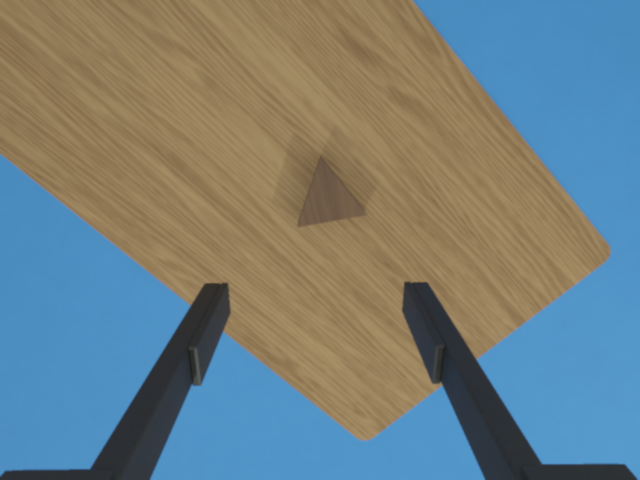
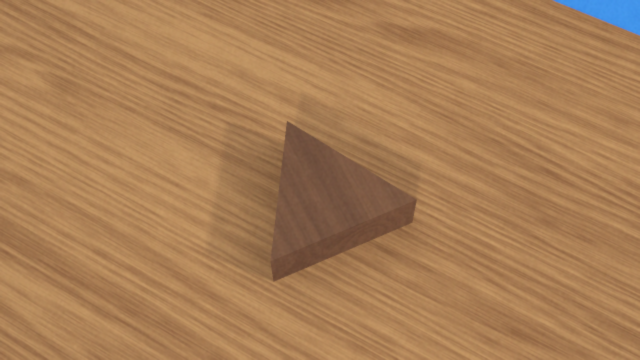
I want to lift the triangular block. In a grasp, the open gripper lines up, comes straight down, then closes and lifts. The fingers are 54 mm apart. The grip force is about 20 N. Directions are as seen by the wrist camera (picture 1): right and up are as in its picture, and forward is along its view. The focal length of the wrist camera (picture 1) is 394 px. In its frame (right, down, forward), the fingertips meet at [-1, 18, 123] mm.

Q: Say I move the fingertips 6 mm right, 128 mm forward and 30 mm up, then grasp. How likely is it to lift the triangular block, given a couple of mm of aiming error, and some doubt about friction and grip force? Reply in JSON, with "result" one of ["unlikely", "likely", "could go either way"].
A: {"result": "could go either way"}

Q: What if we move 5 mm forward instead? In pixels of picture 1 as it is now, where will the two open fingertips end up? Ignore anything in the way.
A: [233, 294] and [399, 293]

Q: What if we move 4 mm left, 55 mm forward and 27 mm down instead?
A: [247, 339] and [367, 338]
